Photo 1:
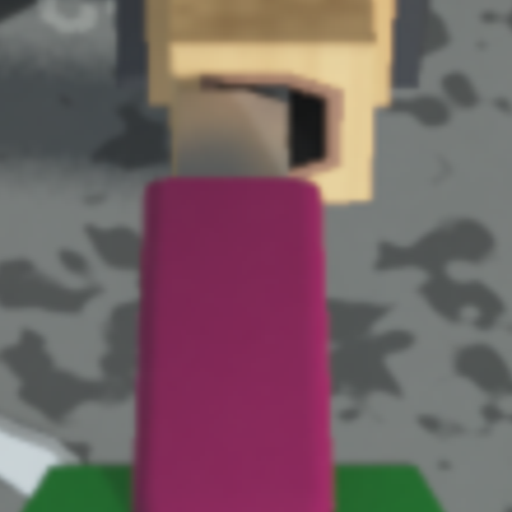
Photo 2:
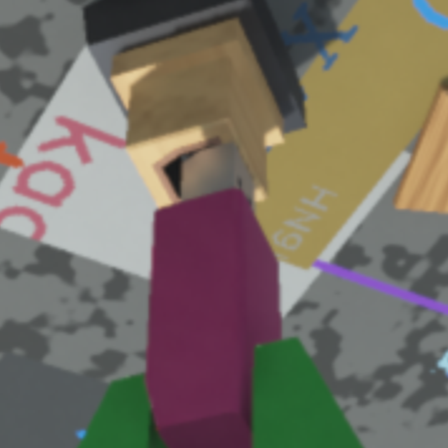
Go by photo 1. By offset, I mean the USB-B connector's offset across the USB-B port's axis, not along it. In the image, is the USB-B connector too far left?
Yes
